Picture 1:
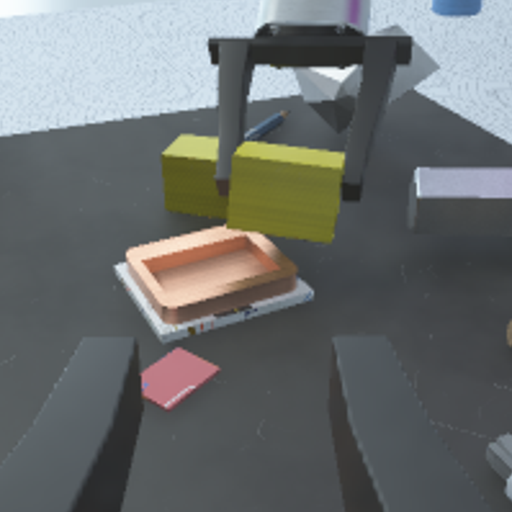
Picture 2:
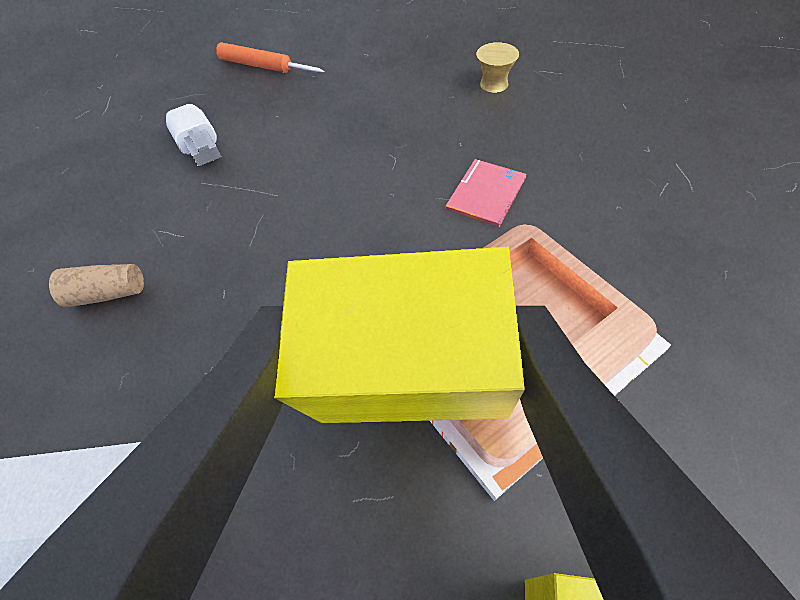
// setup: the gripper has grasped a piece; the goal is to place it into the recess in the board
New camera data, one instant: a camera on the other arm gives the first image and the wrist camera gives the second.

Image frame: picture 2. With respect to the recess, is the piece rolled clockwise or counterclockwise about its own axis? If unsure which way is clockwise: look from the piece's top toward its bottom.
clockwise

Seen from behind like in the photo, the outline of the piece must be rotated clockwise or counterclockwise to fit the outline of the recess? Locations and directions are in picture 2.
counterclockwise
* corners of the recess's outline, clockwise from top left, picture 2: (406, 322), (531, 237), (618, 307), (486, 412)
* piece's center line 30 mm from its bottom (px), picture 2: (398, 327)

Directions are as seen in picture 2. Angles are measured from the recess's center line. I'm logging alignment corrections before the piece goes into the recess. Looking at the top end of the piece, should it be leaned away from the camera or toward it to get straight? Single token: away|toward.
away

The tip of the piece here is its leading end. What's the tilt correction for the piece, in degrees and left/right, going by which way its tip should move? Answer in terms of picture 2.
2° left
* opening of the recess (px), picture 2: (511, 315)
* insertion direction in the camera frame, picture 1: [0.02, 0.81, 0.58]
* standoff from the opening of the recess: 11.5 mm
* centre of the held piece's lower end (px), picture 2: (412, 363)

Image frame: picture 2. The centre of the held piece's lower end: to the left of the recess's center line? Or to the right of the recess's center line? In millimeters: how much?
left, 27.1 mm

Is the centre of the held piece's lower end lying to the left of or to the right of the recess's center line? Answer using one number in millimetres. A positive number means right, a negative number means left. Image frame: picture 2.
-27.1
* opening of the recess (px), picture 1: (210, 264)
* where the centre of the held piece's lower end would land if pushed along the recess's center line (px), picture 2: (413, 380)
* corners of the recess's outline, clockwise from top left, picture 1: (141, 260), (245, 234), (281, 268), (169, 299)
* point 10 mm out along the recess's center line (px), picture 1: (209, 246)
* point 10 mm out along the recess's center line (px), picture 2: (516, 297)
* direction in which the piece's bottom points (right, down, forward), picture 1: [-0.08, 0.89, 0.45]
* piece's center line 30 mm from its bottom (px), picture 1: (290, 165)
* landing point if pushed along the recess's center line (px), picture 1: (282, 247)

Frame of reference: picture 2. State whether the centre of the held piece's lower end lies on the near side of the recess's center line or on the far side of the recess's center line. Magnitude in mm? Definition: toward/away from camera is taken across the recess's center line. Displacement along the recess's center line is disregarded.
near side, 27.3 mm

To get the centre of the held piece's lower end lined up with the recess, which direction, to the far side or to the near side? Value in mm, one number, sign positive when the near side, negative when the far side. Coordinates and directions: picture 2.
-27.3
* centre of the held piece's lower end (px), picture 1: (282, 226)
